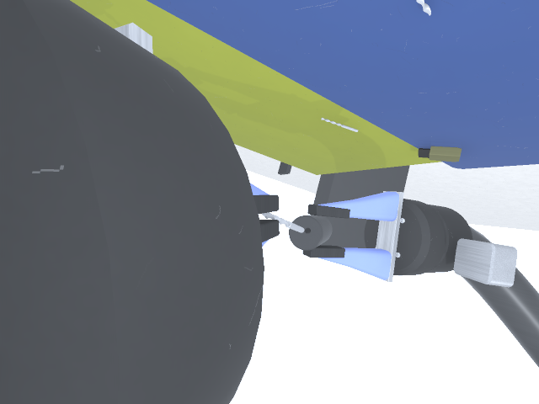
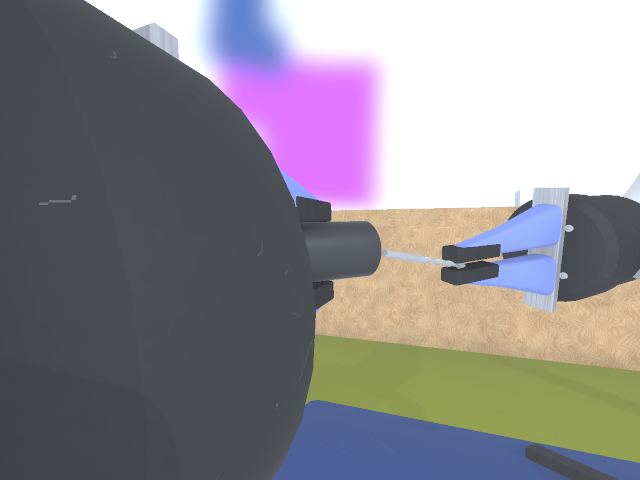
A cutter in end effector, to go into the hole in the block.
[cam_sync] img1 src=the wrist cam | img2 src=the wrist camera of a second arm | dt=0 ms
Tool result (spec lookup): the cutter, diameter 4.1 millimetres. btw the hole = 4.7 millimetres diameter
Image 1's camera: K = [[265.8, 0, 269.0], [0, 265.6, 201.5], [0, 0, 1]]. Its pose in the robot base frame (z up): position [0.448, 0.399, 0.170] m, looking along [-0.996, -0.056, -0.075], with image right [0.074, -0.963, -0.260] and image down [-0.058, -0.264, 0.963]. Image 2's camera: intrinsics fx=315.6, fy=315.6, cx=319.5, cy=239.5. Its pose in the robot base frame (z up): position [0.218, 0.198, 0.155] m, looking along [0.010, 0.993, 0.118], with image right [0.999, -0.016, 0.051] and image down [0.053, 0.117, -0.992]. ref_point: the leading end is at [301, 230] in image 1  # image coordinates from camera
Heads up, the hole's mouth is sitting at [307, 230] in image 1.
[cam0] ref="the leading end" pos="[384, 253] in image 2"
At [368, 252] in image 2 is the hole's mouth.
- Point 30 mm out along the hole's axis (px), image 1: [297, 234]
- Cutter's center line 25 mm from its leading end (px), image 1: [290, 225]
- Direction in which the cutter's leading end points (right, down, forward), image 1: [0.41, 0.22, 0.88]
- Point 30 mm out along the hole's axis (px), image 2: [414, 249]
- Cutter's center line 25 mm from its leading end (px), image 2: [417, 258]
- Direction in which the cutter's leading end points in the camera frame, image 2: [-0.85, -0.15, -0.51]
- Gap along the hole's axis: 11 mm
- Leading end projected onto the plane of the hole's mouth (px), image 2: [365, 254]
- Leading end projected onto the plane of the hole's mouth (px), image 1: [305, 229]
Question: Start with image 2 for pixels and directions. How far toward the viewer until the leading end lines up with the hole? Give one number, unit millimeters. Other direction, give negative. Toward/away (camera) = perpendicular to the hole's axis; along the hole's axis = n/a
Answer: 2
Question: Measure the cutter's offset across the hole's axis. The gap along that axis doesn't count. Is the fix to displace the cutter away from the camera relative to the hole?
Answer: No
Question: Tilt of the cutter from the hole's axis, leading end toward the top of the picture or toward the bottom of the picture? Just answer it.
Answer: Up
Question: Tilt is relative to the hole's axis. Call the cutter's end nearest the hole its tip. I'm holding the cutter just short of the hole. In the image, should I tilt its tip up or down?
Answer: Down
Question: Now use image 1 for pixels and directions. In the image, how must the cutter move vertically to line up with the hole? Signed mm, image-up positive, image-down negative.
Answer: -1 mm
